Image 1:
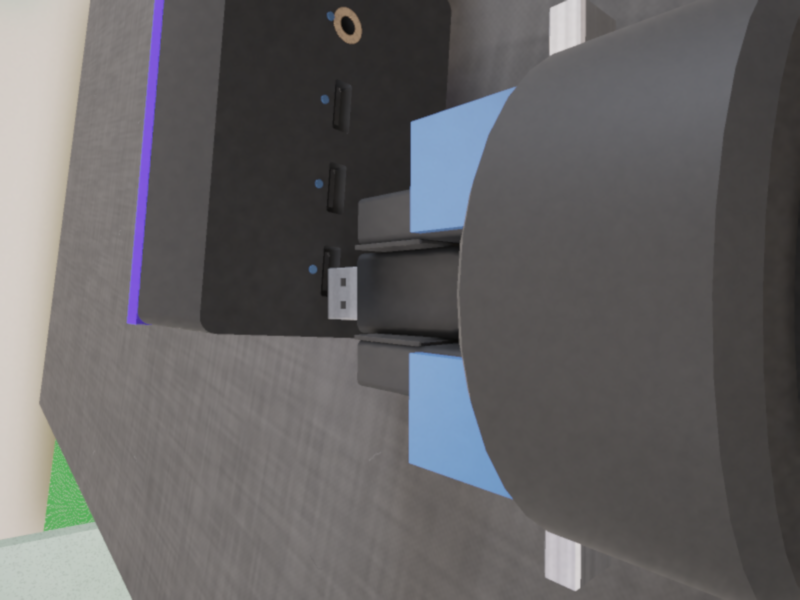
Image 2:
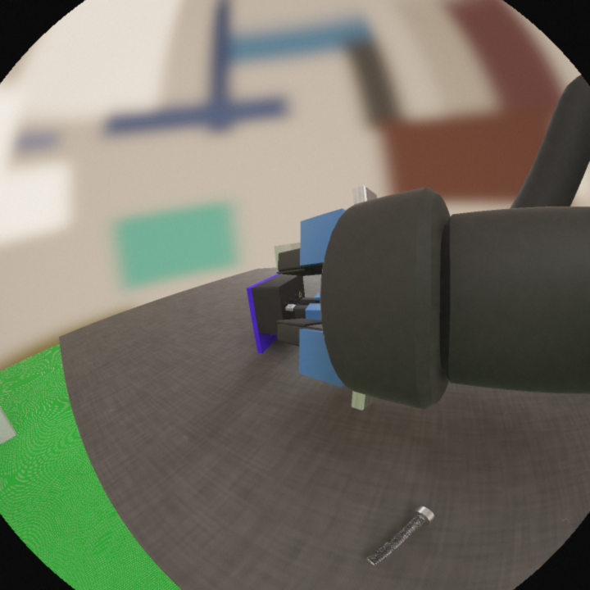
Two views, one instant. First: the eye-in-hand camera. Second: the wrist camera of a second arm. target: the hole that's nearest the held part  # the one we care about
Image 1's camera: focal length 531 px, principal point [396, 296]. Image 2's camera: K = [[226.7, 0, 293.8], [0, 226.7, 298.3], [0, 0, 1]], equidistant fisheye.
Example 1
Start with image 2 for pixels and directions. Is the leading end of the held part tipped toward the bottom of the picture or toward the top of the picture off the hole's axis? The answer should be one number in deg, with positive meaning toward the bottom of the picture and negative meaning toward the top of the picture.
-3
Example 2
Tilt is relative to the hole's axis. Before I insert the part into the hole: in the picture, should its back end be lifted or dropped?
Lifted
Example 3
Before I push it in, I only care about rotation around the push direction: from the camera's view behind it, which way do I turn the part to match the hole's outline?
Clockwise
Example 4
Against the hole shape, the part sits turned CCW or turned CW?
CCW
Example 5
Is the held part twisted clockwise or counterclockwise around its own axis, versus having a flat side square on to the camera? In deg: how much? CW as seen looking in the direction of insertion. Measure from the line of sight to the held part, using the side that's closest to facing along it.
Can't tell exactly from this view: somewhere between 5 degrees clockwise and 48 degrees counterclockwise. A closer look or another angle would help.
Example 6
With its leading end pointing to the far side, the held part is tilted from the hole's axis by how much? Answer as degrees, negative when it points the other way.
-2
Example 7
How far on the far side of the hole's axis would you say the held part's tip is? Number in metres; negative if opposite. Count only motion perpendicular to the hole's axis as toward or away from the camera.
-0.006
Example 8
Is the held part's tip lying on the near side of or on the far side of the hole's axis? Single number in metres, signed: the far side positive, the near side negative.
-0.006
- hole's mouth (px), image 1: [330, 271]
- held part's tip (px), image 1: [335, 293]
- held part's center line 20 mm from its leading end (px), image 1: [394, 293]
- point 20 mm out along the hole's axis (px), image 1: [383, 269]
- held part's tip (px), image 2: [287, 307]
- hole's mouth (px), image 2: [286, 306]
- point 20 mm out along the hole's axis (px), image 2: [299, 306]
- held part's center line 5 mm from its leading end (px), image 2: [290, 307]
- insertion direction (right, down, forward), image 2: [-0.94, 0.01, 0.35]
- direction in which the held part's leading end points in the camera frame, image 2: [-0.95, -0.05, 0.32]
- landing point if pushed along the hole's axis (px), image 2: [284, 307]
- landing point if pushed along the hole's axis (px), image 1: [326, 293]
